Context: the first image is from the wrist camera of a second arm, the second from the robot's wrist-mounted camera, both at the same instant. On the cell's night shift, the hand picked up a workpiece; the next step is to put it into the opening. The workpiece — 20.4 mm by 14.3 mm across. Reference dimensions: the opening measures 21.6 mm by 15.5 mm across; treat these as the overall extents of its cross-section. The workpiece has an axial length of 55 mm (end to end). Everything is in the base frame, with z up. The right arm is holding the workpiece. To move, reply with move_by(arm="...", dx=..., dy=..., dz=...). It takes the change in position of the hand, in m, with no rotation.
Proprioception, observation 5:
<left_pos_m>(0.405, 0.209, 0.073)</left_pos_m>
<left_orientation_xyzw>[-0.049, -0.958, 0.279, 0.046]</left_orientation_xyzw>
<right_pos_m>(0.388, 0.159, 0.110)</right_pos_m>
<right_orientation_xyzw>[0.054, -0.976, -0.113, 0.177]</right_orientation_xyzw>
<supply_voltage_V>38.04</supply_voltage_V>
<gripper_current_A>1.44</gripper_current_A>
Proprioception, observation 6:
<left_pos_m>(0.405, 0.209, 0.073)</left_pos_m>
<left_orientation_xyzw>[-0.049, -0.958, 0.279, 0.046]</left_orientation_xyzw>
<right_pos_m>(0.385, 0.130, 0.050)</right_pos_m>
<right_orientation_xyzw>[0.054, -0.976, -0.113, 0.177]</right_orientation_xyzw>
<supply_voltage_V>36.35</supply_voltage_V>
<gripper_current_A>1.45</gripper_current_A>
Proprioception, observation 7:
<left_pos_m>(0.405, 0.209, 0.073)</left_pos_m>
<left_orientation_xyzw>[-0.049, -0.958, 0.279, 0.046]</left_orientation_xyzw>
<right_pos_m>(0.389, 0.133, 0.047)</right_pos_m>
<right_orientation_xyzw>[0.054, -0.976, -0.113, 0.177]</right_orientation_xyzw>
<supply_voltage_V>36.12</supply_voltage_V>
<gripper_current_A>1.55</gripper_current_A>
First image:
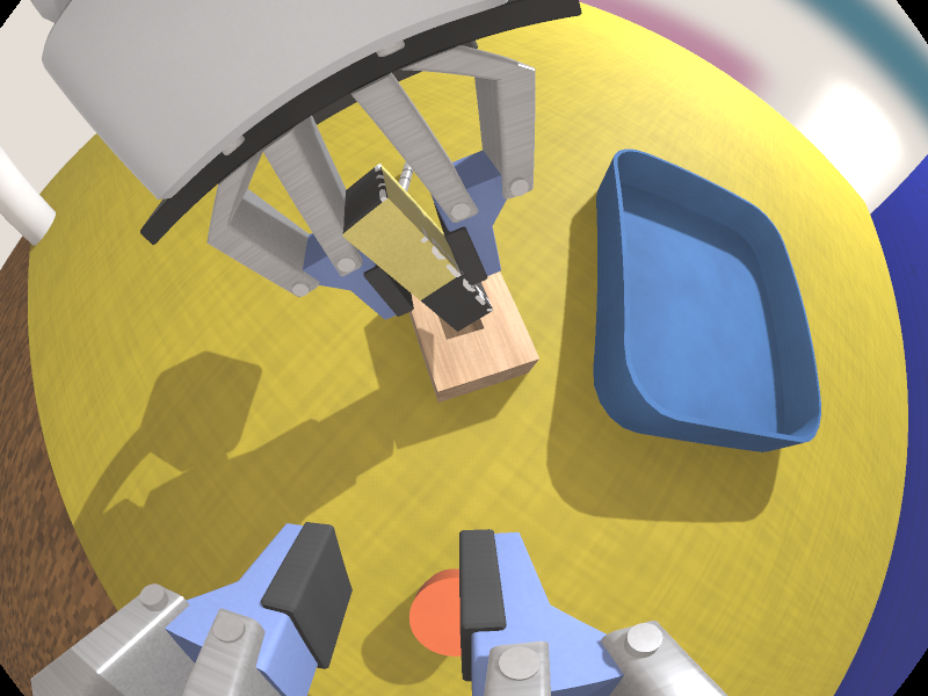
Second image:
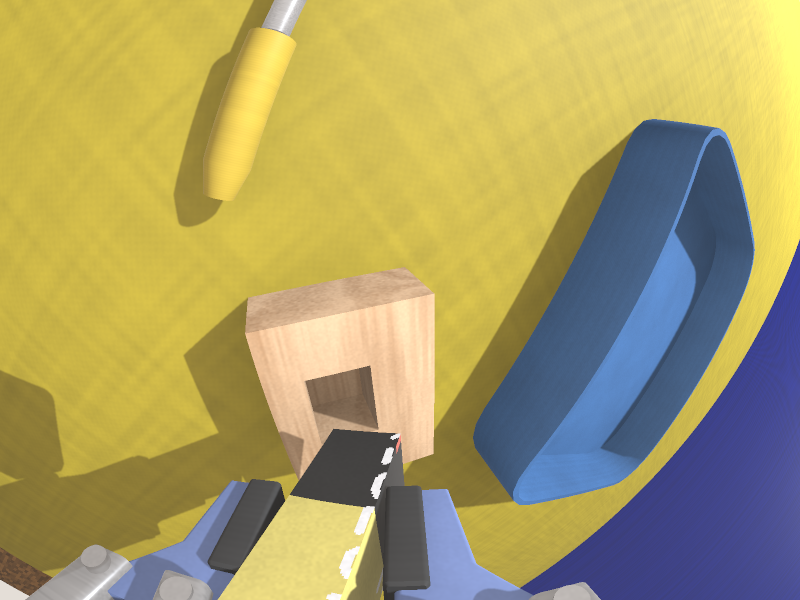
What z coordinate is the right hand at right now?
0.047 m
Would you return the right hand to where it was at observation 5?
move_by(arm="right", dx=-0.001, dy=0.026, dz=0.063)
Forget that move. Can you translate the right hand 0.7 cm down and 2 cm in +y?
move_by(arm="right", dx=0.000, dy=0.020, dz=-0.007)
